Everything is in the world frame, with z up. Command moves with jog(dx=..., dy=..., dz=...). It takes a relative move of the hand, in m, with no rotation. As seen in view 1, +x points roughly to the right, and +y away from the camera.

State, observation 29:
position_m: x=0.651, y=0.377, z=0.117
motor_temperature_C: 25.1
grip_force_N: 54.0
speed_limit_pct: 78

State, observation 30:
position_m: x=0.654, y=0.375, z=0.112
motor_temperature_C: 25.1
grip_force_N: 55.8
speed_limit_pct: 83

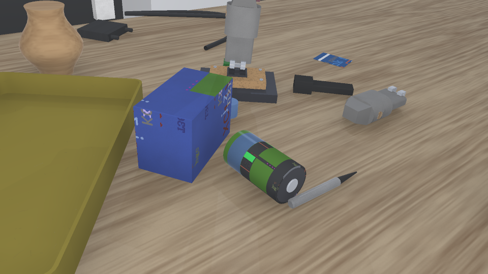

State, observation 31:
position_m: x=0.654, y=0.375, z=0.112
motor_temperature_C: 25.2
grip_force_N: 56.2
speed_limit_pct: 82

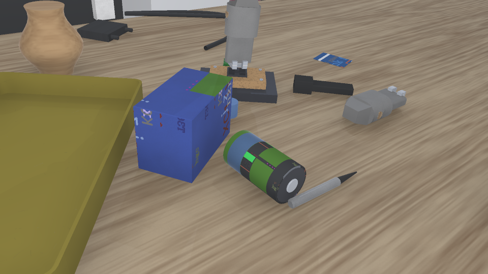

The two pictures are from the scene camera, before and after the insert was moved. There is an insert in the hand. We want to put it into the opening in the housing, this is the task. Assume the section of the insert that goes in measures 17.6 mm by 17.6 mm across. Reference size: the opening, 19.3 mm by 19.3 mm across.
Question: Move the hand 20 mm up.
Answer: jog(dx=0.000, dy=0.000, dz=0.020)

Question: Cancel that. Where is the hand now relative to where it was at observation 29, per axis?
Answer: x=0.003, y=-0.002, z=-0.005
